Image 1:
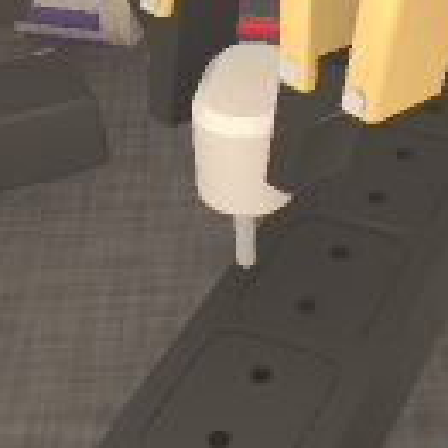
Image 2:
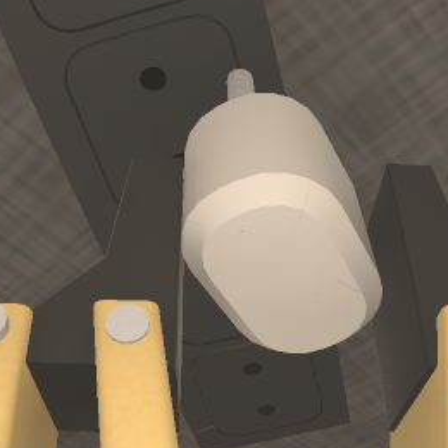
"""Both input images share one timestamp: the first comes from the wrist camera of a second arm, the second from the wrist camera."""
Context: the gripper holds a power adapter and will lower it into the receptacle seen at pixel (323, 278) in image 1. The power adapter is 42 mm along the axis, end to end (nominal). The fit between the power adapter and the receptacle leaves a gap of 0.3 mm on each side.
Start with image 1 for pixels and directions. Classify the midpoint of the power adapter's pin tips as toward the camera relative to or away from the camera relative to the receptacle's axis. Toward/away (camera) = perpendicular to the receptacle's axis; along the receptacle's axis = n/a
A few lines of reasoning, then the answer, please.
Image 1: leading end at (254, 233), receptacle at (323, 278)
Image 2: leading end at (265, 121), receptacle at (168, 122)
Let g be the gap along the axis, d the offset away from image 1's camera, and s the offset to the right in image 1
s ≈ -15.2 mm
In image 1 it looks 11.1 mm out along the axis: 0.73 g + 0.68 d + 0.03 s = 11.1
In image 2 it looks 17.1 mm across the axis (right is positive): 0.7 d - 0.71 s = 17.1
Solving: g = 7.4 mm, d = 9.0 mm
=> away

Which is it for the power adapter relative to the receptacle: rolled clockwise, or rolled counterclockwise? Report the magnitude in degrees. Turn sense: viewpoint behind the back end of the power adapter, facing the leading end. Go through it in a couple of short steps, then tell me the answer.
Across its leading end, its midline runs from (246, 232) to (263, 234)
Matched to the receptacle, that would run from (246, 231) to (262, 236)
So it's rolled about 15° counterclockwise
=> counterclockwise, 15 degrees

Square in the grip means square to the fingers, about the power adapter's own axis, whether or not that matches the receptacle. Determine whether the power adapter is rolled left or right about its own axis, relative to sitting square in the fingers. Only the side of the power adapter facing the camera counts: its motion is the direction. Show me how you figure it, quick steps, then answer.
Across its leading end, its midline runs from (246, 232) to (263, 234)
Square in the fingers, that would run from (248, 229) to (261, 237)
So it's rolled about 31° right
=> right

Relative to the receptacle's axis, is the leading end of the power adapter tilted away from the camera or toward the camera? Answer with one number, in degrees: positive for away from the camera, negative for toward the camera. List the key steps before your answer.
Leading end at (254, 233)
30 mm back along its center line: (250, 128)
If it were straight, that would be at (244, 125)
The difference has a component of 2.5 px toward the camera
At about 2.75 px/mm, that's 2.5 / 2.75 = 0.9 mm
Its back end leans asin(0.9 / 30) = 2° that way, so its leading end points away from the camera
=> 2

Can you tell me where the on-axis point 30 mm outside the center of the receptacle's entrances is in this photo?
(319, 174)

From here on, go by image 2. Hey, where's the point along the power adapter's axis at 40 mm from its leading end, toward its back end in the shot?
(286, 274)

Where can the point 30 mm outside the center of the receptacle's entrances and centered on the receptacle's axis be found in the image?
(169, 218)

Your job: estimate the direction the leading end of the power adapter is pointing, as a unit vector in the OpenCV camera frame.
[-0.01, -0.67, 0.74]

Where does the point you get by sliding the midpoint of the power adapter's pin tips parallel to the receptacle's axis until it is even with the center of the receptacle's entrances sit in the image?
(260, 102)

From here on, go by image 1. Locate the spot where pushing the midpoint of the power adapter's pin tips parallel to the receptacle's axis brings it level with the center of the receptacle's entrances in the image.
(257, 257)
